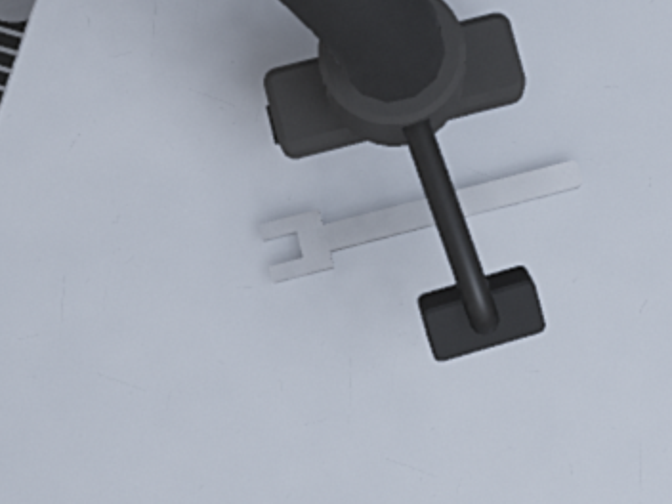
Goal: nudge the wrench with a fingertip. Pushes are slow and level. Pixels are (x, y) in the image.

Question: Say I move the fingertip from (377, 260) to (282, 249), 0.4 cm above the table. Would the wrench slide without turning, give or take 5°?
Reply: No

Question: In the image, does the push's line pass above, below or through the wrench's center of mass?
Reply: Below it

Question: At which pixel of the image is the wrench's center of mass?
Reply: (409, 217)

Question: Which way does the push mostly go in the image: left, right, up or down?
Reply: left
